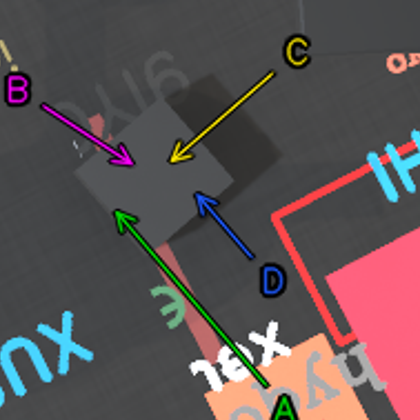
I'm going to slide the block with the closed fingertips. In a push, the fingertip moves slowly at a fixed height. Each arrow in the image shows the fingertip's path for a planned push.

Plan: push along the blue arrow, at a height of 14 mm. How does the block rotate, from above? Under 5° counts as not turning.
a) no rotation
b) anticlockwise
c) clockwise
b
